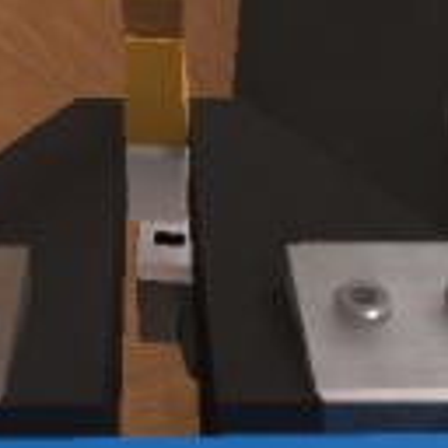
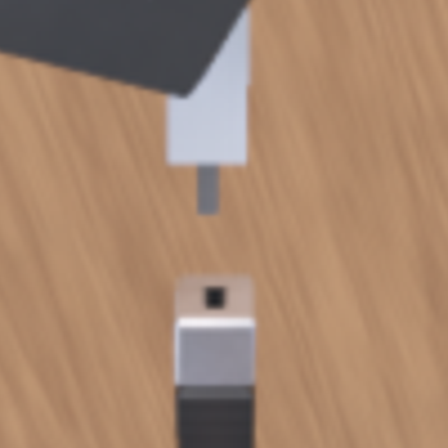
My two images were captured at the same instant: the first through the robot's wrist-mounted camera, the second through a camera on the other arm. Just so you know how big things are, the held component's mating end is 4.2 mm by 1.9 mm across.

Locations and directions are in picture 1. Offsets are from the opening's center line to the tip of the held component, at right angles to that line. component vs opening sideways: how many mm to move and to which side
1.4 mm, right

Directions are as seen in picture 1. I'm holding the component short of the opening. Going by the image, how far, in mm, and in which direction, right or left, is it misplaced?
1.4 mm, left

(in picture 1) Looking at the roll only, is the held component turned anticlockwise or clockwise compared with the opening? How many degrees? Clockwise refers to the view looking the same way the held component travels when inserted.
Hard to tell from this view: somewhere between 6° clockwise and 23° anticlockwise. A closer look or another angle would help.

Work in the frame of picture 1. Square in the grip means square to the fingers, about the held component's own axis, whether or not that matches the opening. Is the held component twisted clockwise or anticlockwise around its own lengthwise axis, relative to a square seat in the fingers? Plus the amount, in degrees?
Unclear from this view: somewhere between 11° clockwise and 17° anticlockwise. I'd look again from closer, or from another side.

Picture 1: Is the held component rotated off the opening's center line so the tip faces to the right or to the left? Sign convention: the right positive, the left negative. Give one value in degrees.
0

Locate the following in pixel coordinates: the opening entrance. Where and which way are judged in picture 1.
[169, 238]

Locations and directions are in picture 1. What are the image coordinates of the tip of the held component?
[159, 216]

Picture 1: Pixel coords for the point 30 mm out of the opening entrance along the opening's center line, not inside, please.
[170, 133]

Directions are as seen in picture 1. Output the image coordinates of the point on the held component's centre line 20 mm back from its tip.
[157, 144]

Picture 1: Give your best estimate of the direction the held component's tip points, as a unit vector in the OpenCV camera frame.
[0.01, 0.63, 0.77]

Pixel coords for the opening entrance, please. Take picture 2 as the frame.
[215, 296]

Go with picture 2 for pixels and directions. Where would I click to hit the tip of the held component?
[207, 205]

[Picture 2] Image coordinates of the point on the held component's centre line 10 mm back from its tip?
[207, 98]

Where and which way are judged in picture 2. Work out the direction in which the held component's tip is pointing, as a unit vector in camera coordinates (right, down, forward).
[0.00, 0.90, 0.44]

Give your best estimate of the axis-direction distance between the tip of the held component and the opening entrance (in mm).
8.5

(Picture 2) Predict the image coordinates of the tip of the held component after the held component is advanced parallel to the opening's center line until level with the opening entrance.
[207, 290]

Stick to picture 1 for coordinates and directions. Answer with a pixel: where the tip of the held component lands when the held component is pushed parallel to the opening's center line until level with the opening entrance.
[159, 242]
